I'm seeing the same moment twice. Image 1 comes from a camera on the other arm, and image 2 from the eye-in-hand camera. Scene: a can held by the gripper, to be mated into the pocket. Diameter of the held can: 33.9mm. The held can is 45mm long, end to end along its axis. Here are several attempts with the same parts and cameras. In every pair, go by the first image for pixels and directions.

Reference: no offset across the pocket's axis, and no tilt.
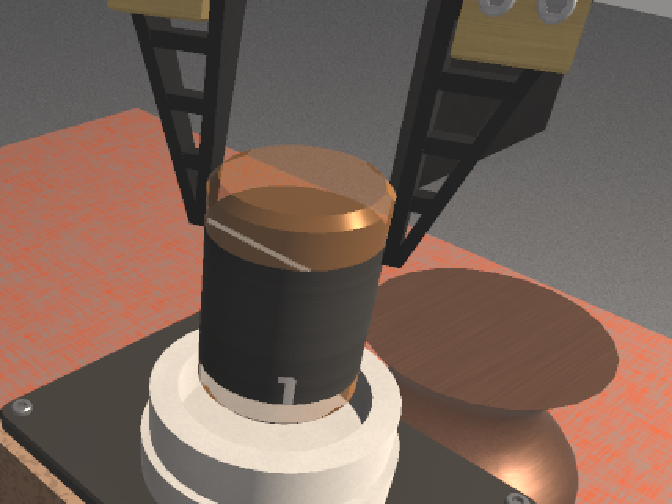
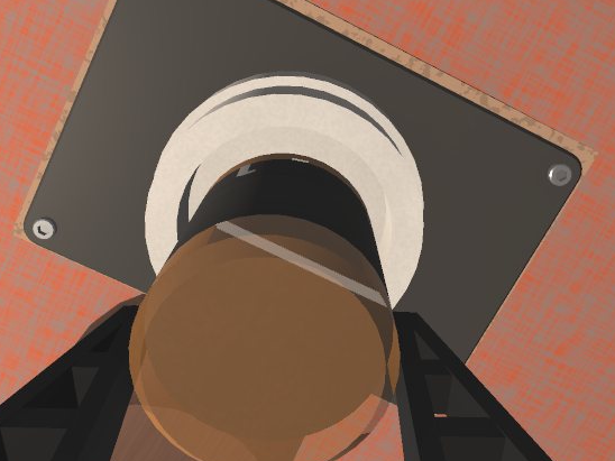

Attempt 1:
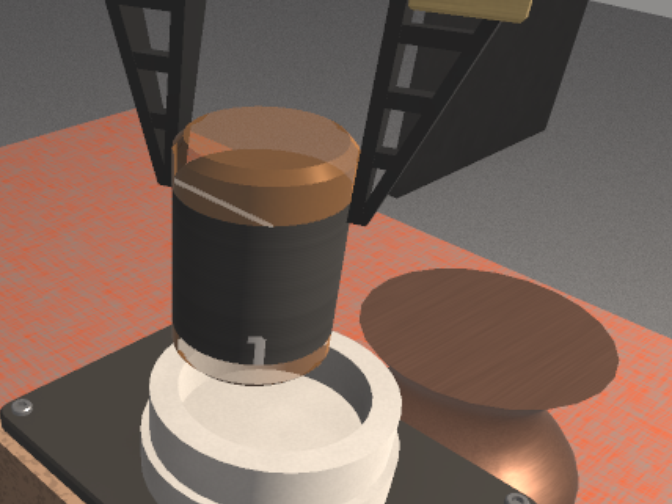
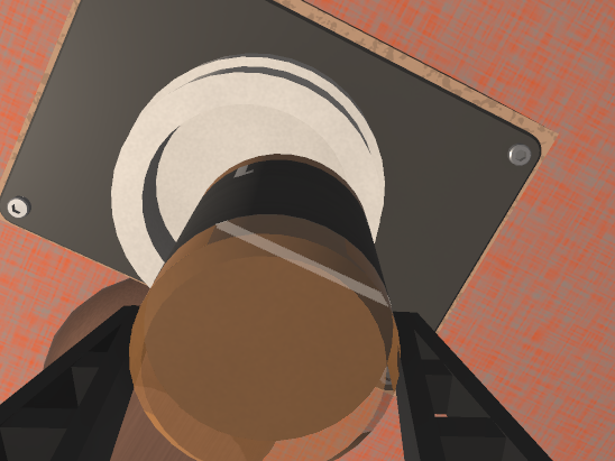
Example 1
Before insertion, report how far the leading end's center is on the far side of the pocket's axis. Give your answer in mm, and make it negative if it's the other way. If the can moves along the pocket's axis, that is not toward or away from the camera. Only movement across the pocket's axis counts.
5.2
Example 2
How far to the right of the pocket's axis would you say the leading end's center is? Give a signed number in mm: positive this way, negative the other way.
-6.4
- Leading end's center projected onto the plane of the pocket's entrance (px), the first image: [247, 369]

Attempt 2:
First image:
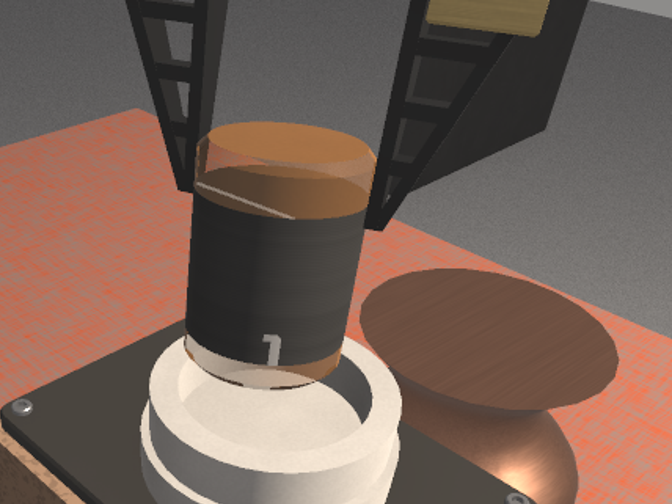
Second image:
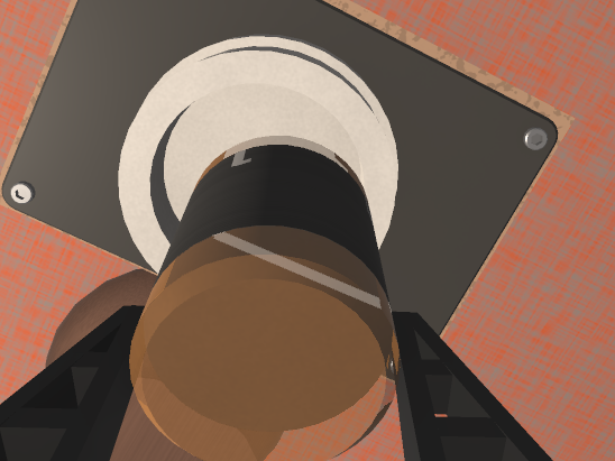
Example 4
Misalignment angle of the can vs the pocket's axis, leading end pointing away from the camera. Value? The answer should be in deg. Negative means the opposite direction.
-8
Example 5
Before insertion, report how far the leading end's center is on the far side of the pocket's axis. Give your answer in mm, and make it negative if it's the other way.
4.6
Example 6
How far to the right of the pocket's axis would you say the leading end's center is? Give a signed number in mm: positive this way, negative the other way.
-3.9
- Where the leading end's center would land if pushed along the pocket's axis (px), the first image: [258, 372]
